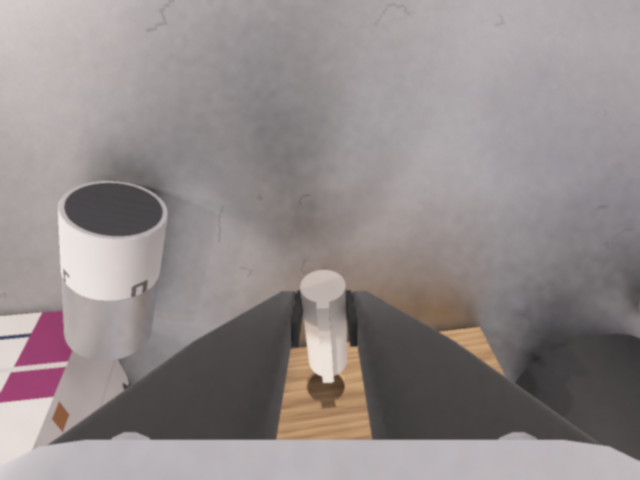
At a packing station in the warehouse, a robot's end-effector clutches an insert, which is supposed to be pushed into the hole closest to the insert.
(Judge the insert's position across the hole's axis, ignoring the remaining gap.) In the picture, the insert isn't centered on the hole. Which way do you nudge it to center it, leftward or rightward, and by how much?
Leftward, 1 mm

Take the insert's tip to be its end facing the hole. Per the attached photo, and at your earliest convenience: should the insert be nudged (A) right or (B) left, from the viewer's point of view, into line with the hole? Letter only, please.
B

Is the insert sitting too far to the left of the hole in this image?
No

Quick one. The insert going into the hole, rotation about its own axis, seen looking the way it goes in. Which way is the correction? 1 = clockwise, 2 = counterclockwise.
2

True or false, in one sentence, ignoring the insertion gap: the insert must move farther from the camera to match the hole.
True, it must move farther from the camera.

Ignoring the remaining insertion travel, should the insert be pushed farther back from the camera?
Yes.
